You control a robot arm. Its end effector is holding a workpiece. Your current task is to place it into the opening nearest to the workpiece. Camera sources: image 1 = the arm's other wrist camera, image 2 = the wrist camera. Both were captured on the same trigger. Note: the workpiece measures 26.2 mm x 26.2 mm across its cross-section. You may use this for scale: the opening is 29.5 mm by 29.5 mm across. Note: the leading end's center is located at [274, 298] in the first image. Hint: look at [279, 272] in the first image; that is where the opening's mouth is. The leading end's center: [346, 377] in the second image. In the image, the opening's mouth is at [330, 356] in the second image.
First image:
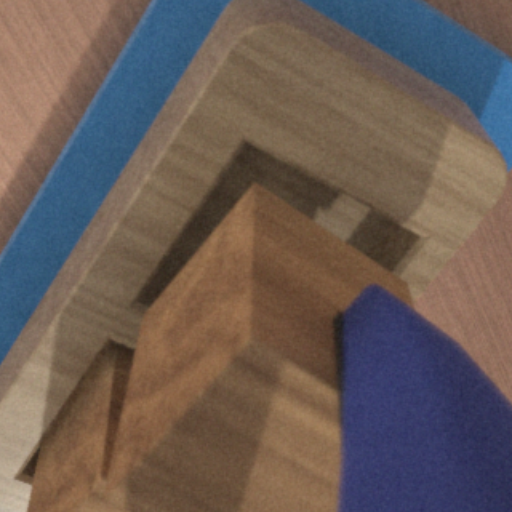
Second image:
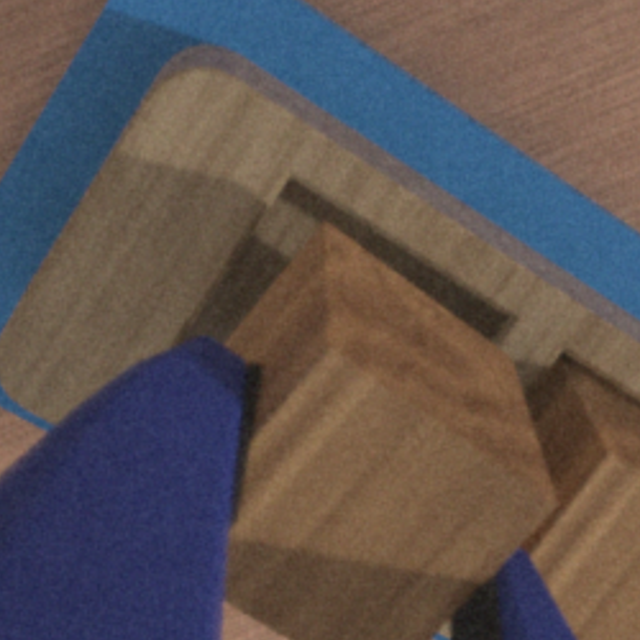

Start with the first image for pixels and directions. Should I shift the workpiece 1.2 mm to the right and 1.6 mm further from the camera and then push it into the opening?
No. That move goes the wrong way. Tilt the workpiece's rear end 4.1 degrees to the right, pivoting on its leading end. Turn it 4.4 degrees anticlockwise, as seen from its rear end. Move the workpiece 1.2 mm to the right and 1.6 mm nearer to the camera. Then guide it straight in.
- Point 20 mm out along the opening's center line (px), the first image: [293, 364]
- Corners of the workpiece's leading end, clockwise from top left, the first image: [254, 180], [407, 282], [292, 402], [143, 315]
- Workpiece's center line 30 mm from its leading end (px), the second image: [354, 515]
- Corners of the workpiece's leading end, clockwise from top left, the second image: [324, 219], [511, 357], [367, 519], [179, 397]
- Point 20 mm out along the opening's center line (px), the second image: [336, 424]
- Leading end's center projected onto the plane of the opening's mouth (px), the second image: [345, 364]
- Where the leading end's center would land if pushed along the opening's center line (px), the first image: [272, 282]
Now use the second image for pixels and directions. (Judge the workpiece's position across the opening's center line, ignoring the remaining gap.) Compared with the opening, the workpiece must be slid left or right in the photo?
Left
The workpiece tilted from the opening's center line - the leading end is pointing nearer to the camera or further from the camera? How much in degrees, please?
Nearer, 4.1 degrees
